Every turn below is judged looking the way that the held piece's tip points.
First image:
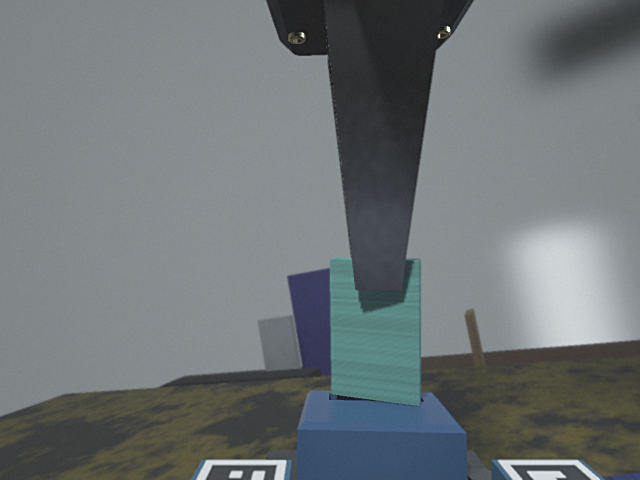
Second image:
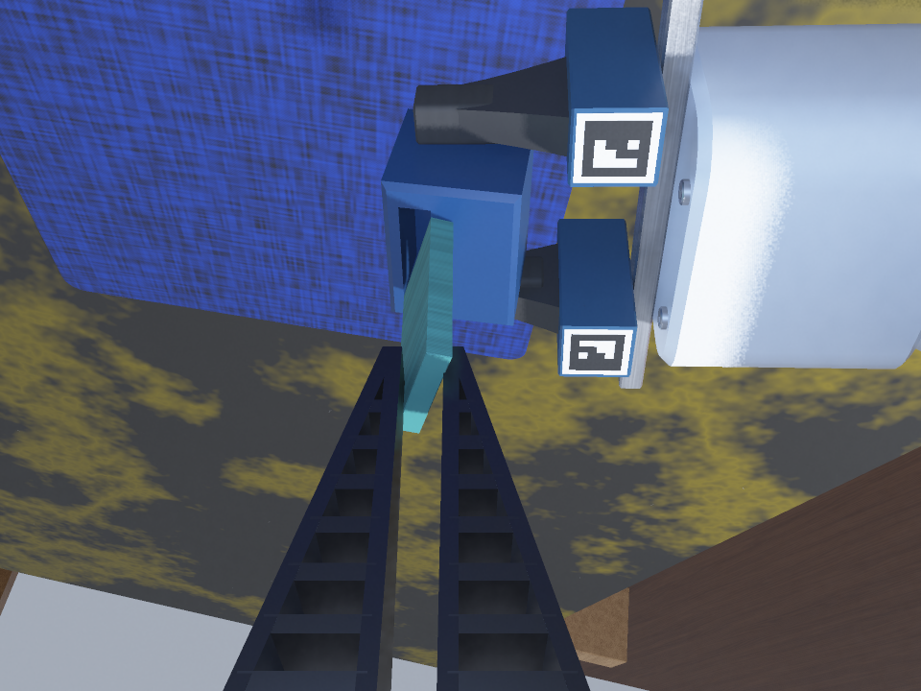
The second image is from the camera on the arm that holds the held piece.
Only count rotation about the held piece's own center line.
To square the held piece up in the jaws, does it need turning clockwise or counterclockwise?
Counterclockwise
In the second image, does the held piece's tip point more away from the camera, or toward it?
Away
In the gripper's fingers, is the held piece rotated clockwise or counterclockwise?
Clockwise
